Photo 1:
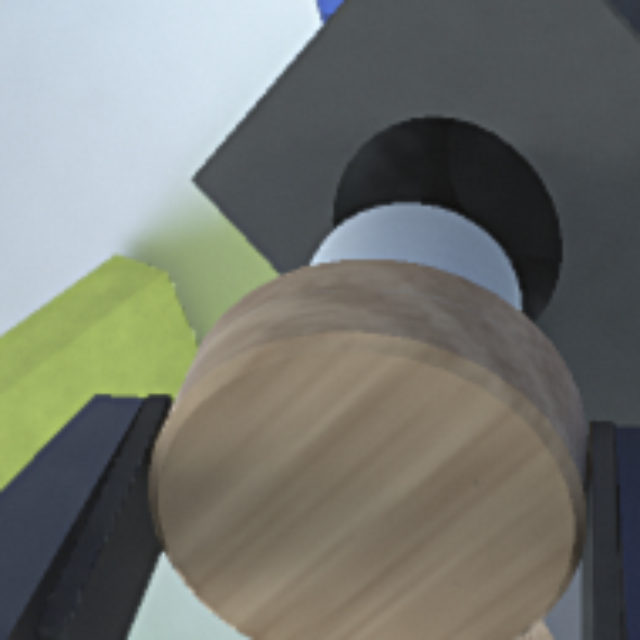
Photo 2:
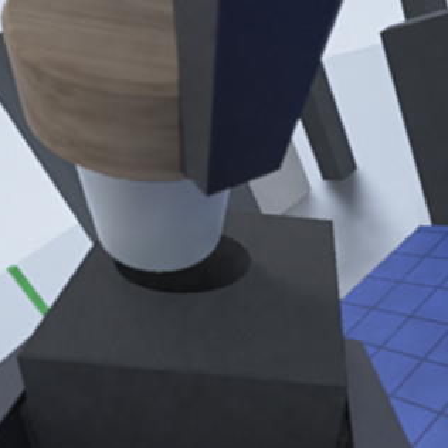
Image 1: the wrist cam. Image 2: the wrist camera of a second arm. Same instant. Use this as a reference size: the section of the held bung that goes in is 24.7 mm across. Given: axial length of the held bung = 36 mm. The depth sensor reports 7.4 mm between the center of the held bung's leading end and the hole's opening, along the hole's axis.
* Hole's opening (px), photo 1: [444, 239]
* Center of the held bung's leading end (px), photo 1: [414, 301]
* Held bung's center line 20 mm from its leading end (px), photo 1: [390, 412]
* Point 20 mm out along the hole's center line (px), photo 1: [367, 301]
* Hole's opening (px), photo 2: [183, 257]
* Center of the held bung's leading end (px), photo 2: [160, 225]
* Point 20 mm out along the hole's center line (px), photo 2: [181, 151]
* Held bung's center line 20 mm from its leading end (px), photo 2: [154, 125]
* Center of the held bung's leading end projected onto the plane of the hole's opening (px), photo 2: [162, 262]
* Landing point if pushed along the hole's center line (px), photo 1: [439, 278]
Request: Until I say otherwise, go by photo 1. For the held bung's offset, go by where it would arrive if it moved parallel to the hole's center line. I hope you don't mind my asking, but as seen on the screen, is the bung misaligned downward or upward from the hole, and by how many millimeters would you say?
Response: Downward, 4.3 mm
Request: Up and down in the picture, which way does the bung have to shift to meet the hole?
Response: Up
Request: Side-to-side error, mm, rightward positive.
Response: -0.7 mm
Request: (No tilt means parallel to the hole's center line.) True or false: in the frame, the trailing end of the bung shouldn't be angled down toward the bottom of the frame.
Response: True
